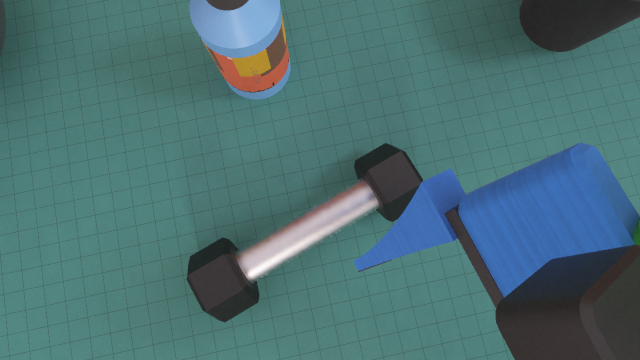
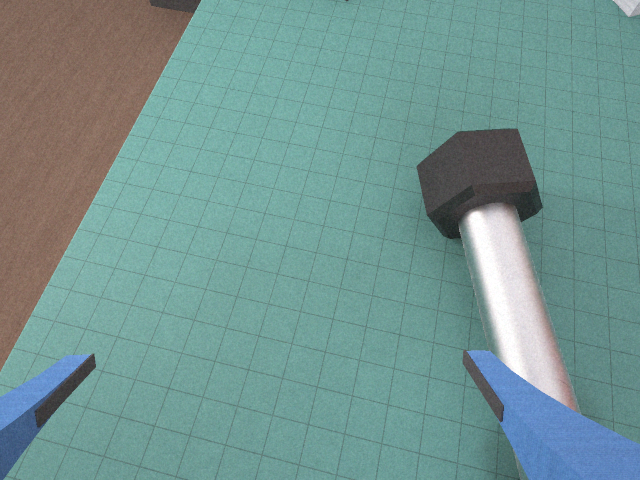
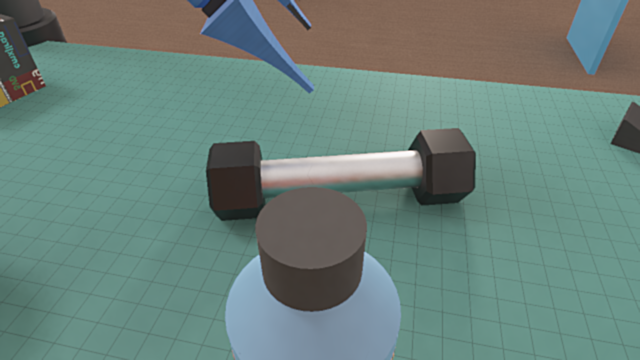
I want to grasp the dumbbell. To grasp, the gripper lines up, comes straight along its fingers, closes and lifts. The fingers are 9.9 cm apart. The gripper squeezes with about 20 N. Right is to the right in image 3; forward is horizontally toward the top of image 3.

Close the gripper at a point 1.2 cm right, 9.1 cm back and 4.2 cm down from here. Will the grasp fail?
No.
